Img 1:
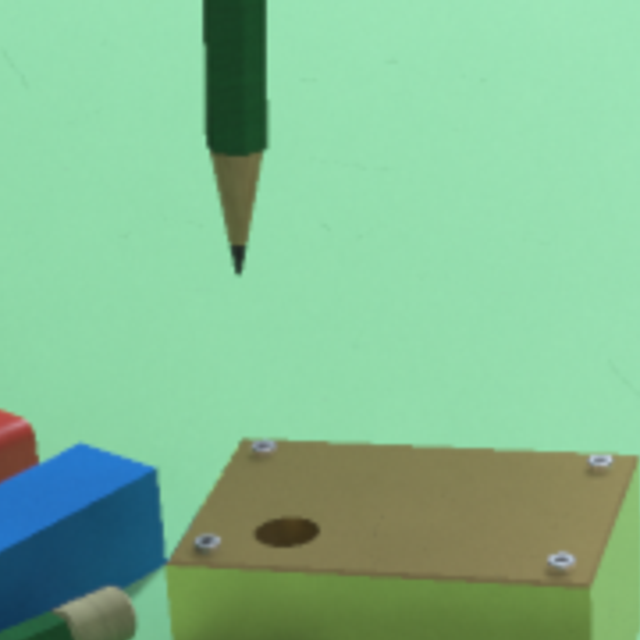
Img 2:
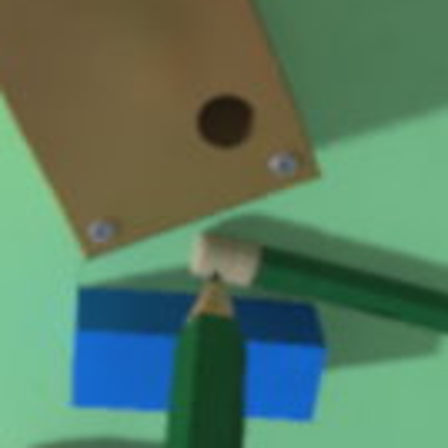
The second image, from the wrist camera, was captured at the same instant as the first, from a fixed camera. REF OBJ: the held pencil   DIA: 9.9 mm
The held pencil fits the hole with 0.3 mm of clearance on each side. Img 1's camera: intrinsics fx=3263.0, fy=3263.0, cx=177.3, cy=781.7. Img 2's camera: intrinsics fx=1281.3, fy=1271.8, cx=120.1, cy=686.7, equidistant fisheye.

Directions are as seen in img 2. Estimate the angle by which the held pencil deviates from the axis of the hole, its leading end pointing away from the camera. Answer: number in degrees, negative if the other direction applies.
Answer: 1
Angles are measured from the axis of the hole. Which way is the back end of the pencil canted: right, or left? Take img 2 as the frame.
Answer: It's canted left.
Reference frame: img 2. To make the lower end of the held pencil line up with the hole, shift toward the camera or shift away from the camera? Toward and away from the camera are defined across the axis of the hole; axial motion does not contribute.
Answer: toward
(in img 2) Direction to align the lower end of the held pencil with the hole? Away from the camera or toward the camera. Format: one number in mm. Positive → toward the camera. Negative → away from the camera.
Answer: 8.2
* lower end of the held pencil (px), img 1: x=238, y=274
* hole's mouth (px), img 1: x=286, y=532
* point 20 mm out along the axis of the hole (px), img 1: x=277, y=417
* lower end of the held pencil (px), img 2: x=216, y=273
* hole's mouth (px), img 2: x=226, y=121
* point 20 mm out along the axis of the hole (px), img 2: x=236, y=166
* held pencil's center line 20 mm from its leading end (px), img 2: x=211, y=340
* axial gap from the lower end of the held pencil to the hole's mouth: 40.6 mm
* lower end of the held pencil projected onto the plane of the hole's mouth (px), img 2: x=200, y=168
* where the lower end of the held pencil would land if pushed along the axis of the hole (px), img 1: x=258, y=509
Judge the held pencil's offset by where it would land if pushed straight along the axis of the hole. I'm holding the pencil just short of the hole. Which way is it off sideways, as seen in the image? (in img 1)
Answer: Left.
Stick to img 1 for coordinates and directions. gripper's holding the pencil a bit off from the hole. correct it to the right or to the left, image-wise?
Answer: to the right
